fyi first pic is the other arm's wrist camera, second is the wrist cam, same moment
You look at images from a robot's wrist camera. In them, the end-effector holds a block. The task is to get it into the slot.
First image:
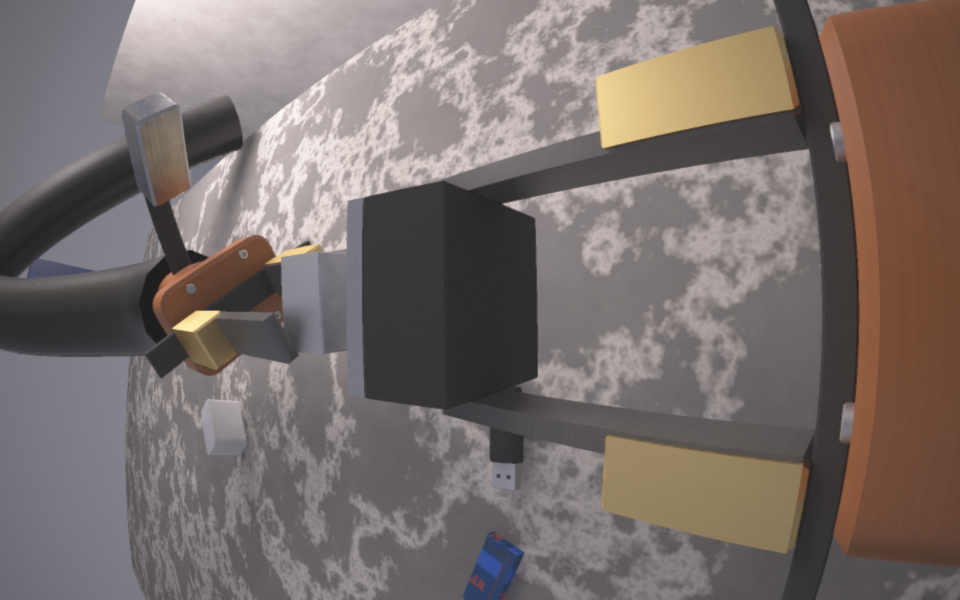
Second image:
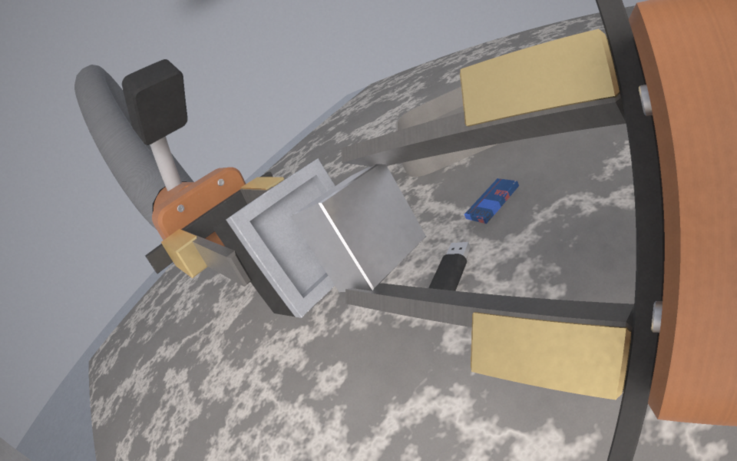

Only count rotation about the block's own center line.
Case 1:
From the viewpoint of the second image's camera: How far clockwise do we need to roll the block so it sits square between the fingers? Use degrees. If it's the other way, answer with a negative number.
30.5
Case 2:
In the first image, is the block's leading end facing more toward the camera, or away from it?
Toward
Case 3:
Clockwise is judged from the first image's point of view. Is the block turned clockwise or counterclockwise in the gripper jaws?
Clockwise
